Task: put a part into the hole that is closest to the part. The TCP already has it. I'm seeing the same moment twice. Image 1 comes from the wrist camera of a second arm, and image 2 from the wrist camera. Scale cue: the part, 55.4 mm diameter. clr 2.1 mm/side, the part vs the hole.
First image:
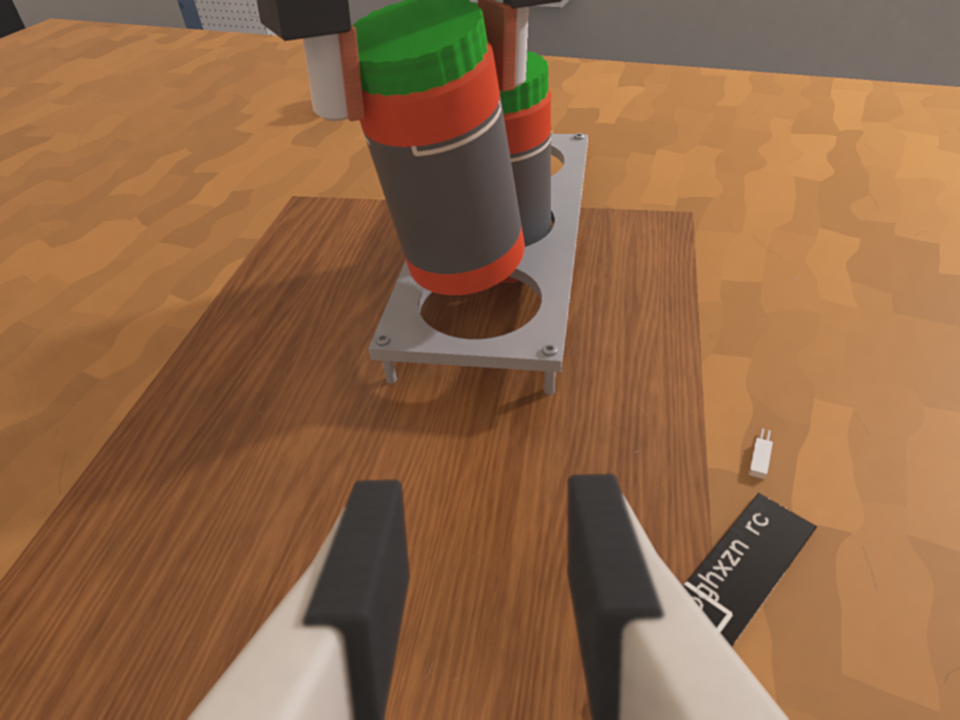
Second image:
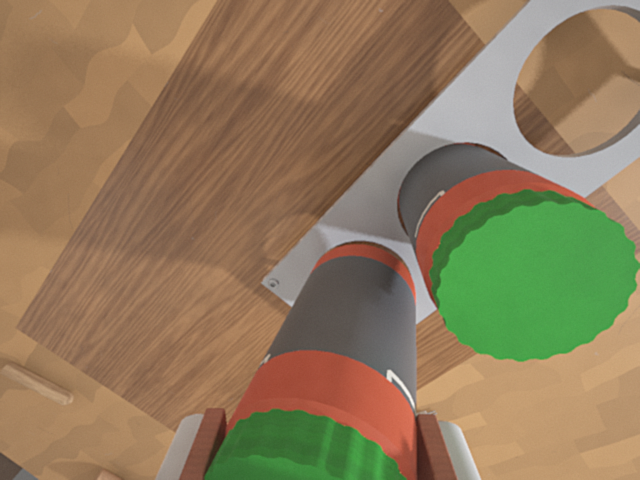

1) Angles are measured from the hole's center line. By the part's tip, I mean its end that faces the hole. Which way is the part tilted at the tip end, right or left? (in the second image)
Right

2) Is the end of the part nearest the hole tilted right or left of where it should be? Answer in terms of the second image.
right

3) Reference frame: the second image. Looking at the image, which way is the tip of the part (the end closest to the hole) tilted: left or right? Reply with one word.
right

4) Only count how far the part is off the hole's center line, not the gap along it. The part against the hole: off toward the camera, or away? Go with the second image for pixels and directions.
toward the camera

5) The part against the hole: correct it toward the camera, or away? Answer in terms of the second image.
away

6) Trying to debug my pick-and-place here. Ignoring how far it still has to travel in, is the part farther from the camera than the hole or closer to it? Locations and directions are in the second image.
Closer
